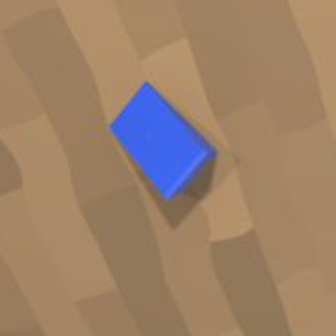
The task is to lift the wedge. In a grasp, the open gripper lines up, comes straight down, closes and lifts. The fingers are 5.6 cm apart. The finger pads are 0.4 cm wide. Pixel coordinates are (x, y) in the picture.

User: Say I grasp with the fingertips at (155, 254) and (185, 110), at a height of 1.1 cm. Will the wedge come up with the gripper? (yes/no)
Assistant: yes
